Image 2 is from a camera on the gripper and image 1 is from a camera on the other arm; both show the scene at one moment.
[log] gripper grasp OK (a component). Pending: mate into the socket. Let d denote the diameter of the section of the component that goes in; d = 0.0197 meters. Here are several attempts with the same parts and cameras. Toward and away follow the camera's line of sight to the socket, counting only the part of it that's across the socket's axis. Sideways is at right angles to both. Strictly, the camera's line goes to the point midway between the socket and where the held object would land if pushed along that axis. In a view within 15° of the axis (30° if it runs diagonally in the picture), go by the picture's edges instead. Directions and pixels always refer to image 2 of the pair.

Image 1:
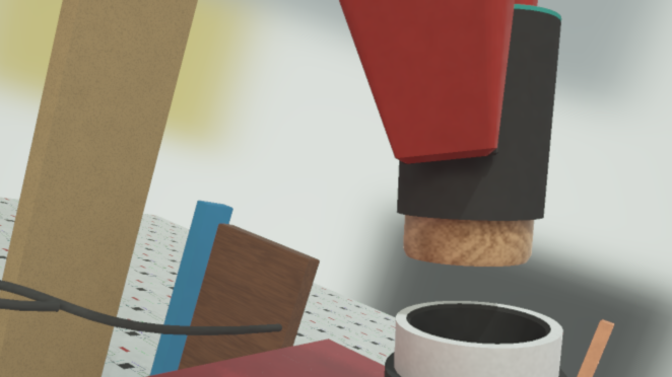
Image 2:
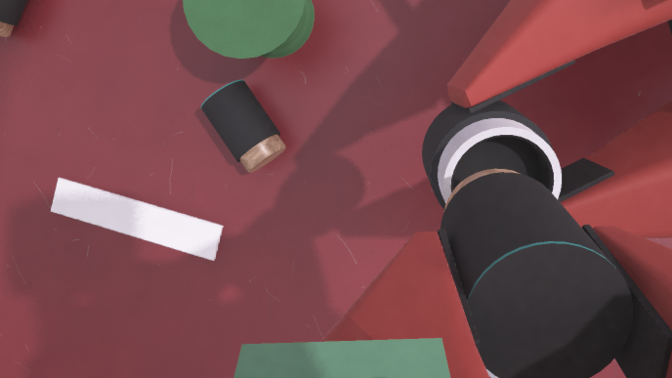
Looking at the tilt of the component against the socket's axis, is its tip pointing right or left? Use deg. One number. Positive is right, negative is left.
2

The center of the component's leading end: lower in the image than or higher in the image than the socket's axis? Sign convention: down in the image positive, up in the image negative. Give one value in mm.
2.9

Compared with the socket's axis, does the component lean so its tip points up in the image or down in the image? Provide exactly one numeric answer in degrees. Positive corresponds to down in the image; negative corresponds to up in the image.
0

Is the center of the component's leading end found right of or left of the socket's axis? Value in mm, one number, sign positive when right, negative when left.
-3.9

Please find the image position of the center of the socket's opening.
[502, 184]

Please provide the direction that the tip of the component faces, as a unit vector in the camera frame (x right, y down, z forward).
[0.03, -0.26, 0.97]

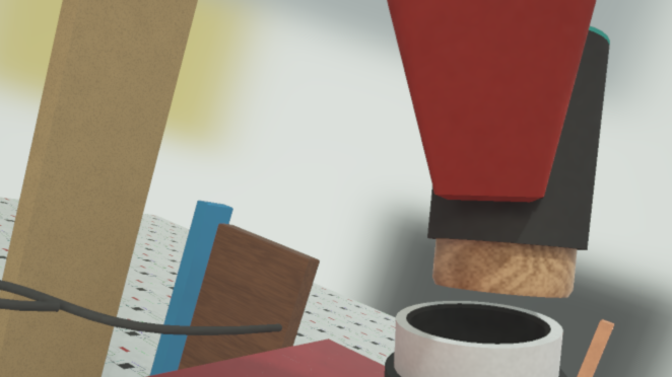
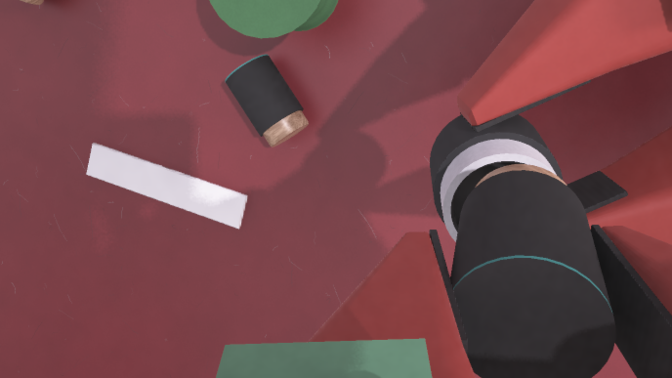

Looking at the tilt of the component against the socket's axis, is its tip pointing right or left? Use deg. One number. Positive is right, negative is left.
9

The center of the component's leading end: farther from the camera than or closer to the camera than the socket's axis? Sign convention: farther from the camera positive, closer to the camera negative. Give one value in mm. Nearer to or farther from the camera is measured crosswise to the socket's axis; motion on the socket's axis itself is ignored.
-2.2

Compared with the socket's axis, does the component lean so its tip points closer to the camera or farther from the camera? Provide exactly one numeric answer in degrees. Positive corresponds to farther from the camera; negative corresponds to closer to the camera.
4

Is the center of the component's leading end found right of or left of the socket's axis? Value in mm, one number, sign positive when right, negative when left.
3.1

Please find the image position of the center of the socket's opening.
[503, 209]

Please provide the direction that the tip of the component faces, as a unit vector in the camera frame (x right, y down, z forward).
[0.25, -0.34, 0.91]

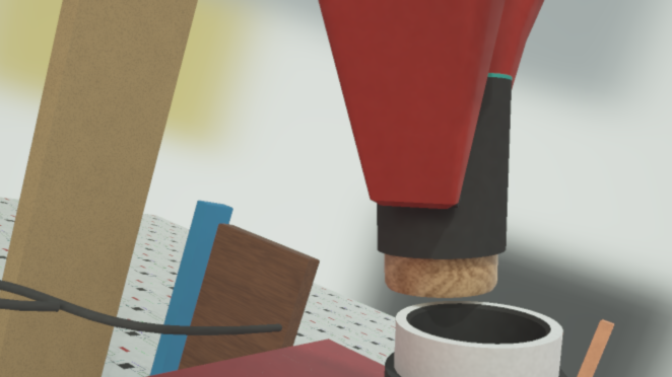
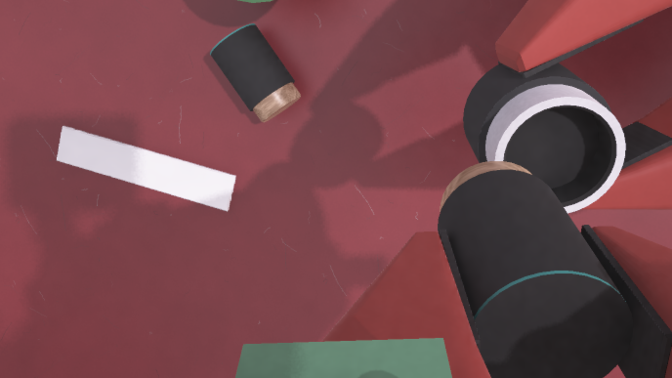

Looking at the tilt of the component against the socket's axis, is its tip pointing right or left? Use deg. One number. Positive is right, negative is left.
1

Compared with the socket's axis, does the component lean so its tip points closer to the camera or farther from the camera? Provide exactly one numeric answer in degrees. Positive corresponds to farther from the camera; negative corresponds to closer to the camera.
-2

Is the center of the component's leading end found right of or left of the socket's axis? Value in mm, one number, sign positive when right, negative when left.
-15.6

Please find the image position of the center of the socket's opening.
[559, 158]

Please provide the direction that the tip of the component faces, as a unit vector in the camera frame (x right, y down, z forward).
[-0.01, -0.41, 0.91]

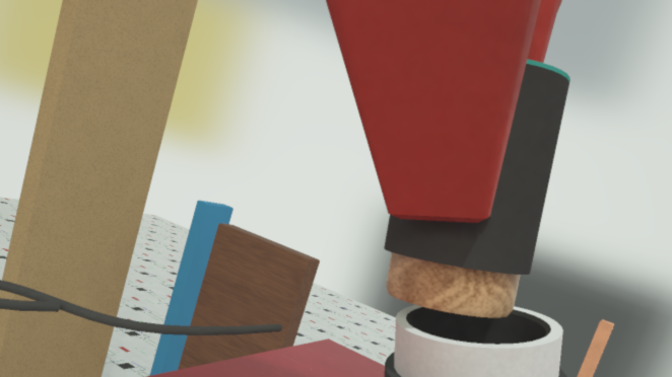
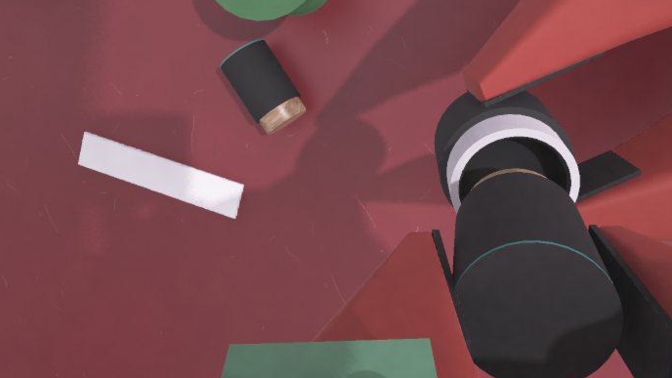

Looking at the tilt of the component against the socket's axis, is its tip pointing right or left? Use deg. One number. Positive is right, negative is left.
4

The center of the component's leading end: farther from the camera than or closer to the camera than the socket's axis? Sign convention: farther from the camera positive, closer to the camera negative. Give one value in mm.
4.2

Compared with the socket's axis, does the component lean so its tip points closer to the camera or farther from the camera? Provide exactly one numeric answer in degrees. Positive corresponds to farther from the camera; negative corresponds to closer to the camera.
9

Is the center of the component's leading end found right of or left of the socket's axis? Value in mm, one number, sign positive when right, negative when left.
-2.0

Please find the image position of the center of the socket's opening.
[514, 187]

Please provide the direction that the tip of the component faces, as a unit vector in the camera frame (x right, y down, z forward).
[0.19, -0.26, 0.95]

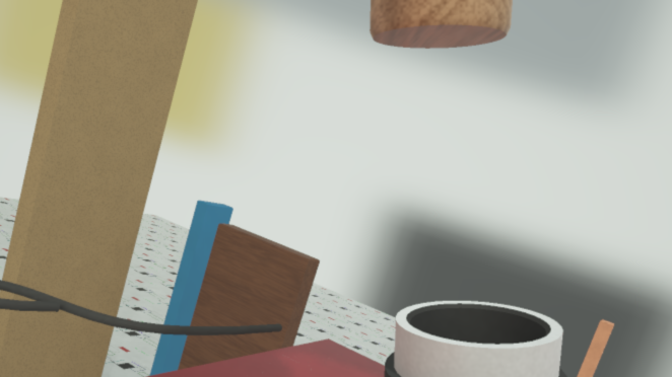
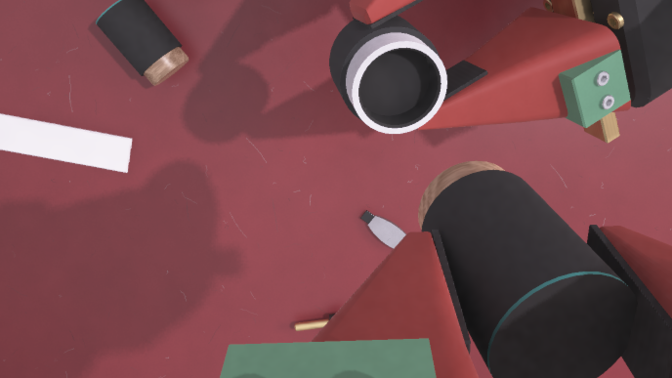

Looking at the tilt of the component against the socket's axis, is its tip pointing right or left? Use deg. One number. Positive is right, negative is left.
0

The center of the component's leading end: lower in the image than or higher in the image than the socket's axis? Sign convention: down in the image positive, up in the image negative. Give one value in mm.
7.8

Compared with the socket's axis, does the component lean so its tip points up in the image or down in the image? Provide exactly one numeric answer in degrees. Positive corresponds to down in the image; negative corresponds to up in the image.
0

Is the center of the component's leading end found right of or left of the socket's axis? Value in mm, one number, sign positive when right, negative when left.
0.9

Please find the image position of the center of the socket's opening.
[400, 89]

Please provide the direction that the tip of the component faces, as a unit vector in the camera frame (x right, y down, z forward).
[-0.21, -0.42, 0.88]

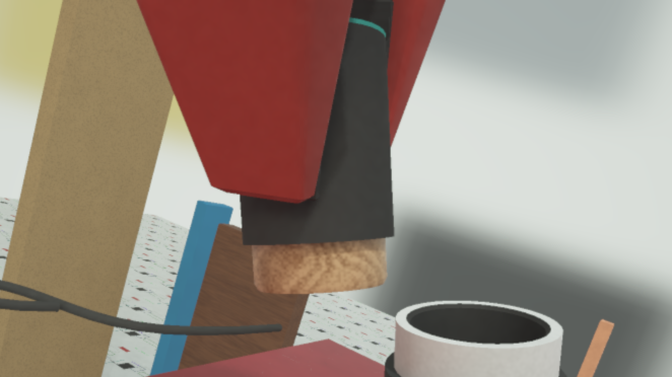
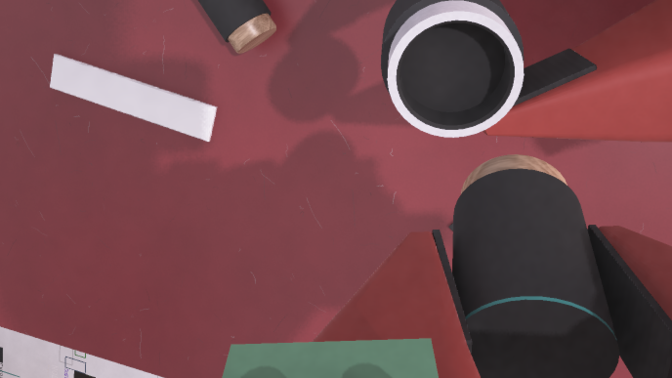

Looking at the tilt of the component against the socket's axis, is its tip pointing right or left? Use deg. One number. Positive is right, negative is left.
7

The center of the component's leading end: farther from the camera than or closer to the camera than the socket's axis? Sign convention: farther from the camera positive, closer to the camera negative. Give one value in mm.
23.9

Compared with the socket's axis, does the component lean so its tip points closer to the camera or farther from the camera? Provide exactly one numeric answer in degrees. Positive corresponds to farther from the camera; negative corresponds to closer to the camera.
-4

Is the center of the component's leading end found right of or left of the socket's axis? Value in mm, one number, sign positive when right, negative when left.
4.4

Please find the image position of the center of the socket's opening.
[454, 77]

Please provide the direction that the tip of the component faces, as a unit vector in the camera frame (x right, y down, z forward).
[0.16, -0.54, 0.83]
